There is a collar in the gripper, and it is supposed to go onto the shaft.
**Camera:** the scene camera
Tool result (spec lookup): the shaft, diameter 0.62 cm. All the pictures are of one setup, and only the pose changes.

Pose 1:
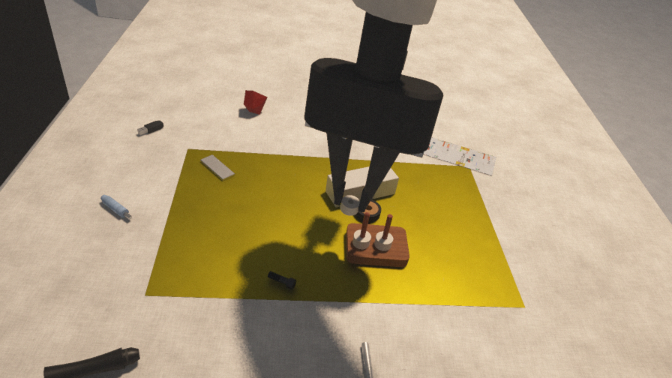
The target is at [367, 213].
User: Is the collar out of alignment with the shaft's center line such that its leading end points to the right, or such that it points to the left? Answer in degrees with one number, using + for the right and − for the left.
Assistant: -2
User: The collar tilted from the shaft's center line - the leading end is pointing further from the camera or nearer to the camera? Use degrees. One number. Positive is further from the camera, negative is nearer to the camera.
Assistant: 3
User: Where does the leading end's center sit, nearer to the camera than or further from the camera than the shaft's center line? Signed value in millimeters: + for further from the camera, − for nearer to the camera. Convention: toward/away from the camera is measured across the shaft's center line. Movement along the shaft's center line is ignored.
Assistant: 1
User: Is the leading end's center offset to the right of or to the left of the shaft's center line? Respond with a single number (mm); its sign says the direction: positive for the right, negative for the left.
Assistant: -21
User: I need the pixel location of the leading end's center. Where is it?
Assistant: [349, 209]

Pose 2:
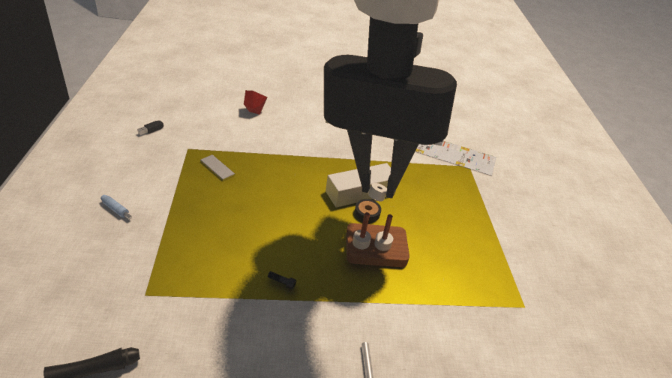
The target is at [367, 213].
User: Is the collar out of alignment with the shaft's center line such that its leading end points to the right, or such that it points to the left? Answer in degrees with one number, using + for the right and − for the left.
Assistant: -12
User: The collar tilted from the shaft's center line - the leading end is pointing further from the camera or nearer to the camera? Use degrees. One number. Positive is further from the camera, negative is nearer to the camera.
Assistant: -15
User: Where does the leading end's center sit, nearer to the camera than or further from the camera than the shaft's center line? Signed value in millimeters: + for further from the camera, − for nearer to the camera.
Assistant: 29
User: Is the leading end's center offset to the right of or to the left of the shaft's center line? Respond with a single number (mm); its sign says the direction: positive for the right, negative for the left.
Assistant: 5
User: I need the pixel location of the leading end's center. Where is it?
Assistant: [375, 196]

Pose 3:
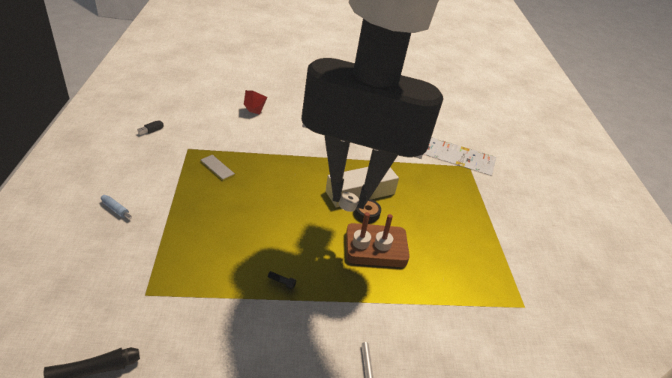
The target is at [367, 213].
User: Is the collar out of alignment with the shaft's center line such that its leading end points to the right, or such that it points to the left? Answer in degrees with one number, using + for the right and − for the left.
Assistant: -13
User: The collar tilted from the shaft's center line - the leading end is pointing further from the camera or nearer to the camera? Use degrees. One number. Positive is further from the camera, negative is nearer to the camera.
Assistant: -10
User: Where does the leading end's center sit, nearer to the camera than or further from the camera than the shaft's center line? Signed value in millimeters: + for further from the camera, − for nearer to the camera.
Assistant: 3
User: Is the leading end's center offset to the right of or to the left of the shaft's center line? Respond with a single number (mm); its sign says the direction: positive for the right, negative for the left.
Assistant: -24
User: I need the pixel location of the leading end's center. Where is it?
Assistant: [346, 206]

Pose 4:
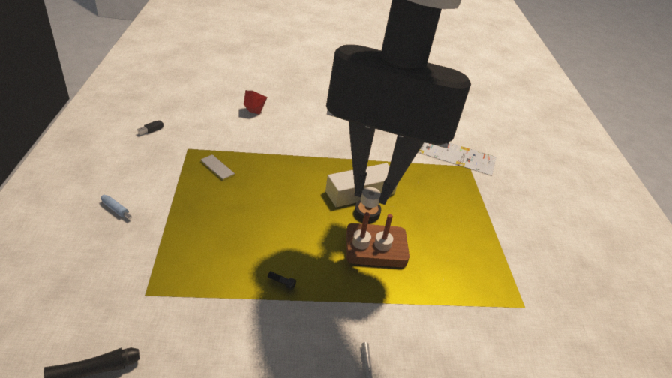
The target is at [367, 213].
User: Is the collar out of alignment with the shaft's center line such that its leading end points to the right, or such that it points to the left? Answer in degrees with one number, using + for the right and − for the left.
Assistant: 0
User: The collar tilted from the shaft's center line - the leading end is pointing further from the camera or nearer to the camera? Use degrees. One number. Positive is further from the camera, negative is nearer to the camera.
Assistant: 0
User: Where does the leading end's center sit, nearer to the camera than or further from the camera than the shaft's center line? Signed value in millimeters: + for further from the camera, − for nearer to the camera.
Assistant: 0
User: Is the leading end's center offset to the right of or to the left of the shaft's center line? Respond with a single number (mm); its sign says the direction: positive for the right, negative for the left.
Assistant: 0
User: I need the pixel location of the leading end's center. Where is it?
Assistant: [369, 201]

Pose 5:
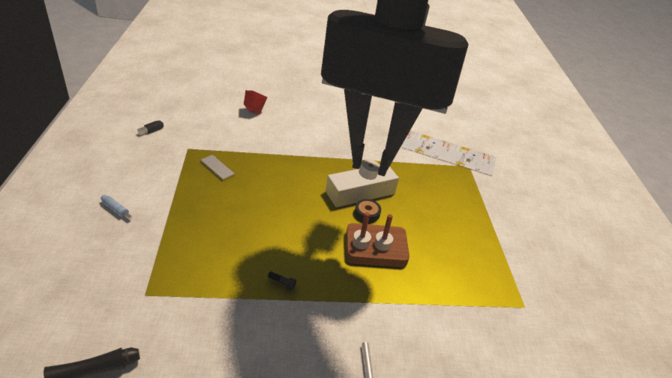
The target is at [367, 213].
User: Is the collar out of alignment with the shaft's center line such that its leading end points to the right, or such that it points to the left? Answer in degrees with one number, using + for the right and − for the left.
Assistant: -7
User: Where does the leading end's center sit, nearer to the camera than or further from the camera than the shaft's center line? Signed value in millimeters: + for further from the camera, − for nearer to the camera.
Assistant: 9
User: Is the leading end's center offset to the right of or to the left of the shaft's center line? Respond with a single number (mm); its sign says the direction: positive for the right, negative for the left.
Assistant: -9
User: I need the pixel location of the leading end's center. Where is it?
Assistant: [367, 173]

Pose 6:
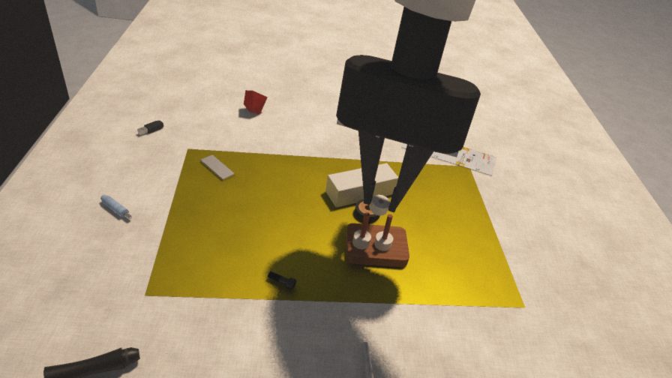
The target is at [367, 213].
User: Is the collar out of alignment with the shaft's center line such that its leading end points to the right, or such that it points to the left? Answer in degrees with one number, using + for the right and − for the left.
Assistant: -5
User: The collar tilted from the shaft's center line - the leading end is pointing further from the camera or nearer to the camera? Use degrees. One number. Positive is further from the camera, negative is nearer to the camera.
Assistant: 3
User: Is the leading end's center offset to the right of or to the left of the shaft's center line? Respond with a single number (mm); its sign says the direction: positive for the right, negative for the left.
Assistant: 11
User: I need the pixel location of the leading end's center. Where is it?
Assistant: [378, 208]

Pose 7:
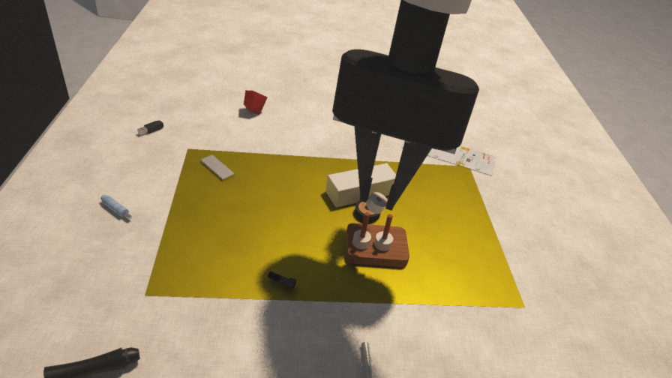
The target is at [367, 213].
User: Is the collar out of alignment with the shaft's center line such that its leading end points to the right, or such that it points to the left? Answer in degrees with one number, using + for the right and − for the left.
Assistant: -17
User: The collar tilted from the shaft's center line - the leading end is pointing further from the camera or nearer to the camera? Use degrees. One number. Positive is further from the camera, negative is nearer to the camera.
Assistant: 2
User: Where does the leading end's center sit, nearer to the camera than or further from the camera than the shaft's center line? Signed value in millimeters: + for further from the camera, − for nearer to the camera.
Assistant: -6
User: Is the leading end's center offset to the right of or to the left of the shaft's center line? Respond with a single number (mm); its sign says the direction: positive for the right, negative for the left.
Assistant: 6
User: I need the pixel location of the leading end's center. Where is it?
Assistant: [374, 206]

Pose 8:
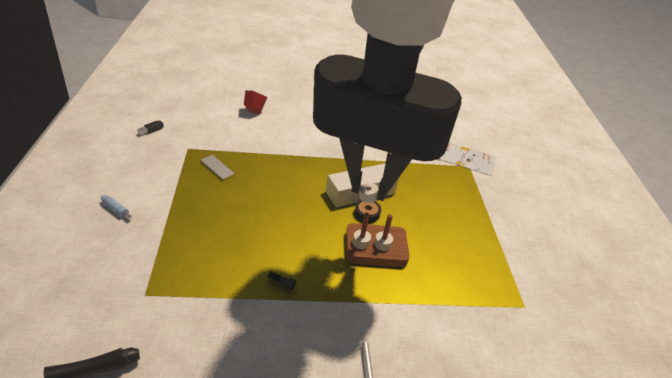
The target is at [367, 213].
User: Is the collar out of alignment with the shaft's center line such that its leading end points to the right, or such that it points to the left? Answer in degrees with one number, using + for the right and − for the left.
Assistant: 11
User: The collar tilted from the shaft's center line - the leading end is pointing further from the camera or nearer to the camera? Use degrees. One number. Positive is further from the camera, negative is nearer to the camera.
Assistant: 0
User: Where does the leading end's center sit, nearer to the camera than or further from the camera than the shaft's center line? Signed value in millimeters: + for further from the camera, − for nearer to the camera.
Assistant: 3
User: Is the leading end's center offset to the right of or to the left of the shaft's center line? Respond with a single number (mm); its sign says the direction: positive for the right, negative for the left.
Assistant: -2
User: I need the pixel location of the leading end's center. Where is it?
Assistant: [369, 197]
